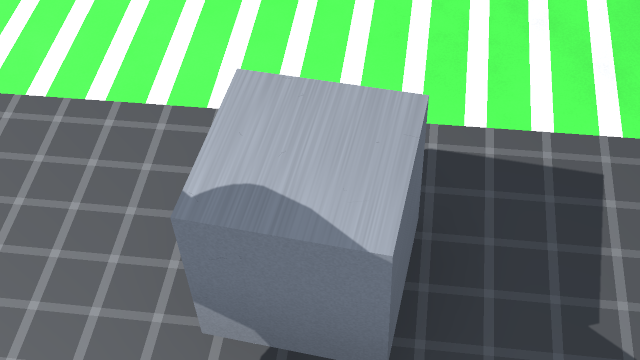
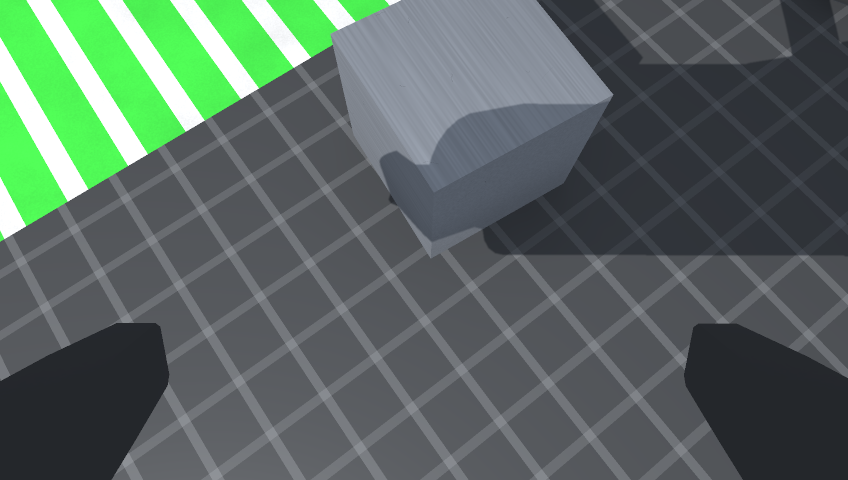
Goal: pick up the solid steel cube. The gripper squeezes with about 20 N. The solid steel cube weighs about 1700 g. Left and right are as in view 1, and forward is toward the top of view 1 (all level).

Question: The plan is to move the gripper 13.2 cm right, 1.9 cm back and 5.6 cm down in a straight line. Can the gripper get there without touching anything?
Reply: No
